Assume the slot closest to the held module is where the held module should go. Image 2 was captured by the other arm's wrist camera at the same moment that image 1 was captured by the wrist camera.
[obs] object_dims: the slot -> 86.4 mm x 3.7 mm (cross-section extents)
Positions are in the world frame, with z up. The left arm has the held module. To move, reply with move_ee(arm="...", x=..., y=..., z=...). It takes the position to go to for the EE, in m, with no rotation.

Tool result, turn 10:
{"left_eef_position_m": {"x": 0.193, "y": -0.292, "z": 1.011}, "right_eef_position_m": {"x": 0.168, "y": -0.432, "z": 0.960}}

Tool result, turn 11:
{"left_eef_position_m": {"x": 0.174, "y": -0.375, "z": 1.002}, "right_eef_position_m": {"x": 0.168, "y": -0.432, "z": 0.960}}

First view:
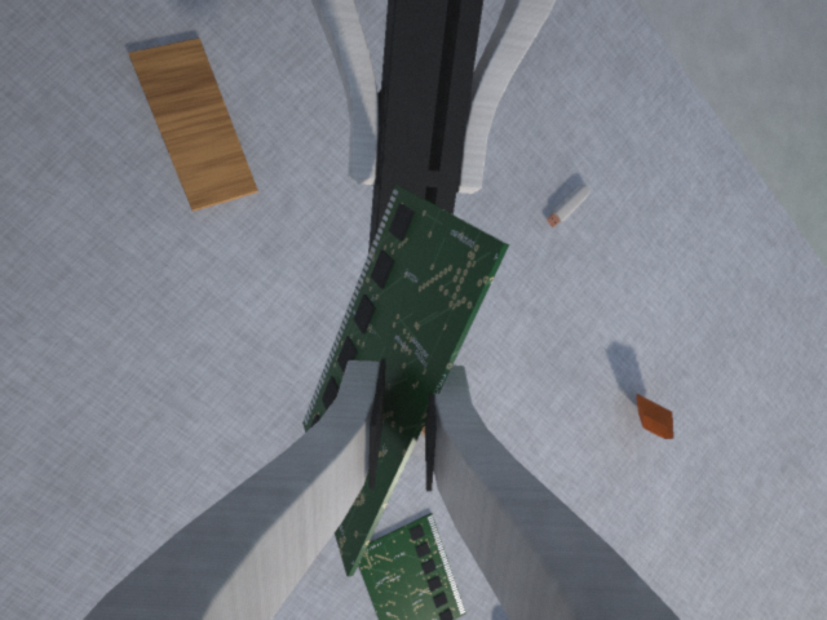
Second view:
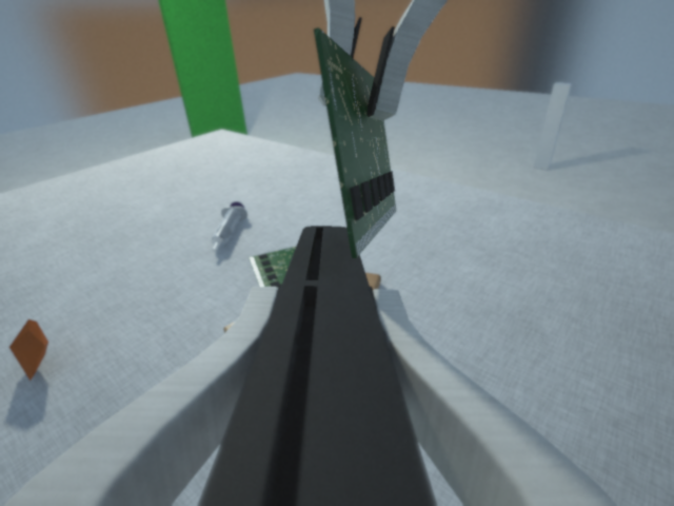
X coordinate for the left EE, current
0.174
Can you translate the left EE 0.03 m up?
move_ee(arm="left", x=0.174, y=-0.375, z=1.032)
